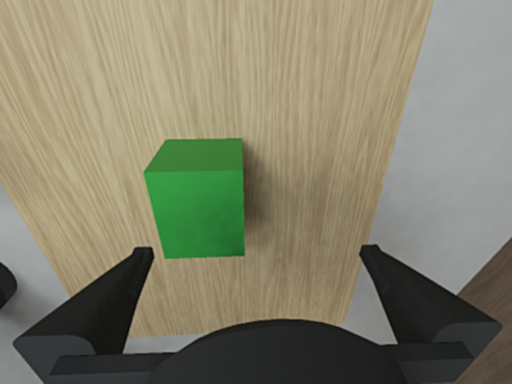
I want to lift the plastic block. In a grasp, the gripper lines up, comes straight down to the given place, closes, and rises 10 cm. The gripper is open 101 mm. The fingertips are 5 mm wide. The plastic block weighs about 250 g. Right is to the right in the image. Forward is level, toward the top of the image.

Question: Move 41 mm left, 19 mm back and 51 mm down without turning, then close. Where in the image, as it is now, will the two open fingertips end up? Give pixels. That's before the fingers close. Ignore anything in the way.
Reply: (118, 220) and (267, 220)

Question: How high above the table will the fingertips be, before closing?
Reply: 63 mm

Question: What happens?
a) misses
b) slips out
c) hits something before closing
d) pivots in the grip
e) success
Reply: a

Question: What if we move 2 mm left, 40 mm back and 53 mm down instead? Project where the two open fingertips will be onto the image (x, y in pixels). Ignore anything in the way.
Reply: (183, 239) and (319, 237)
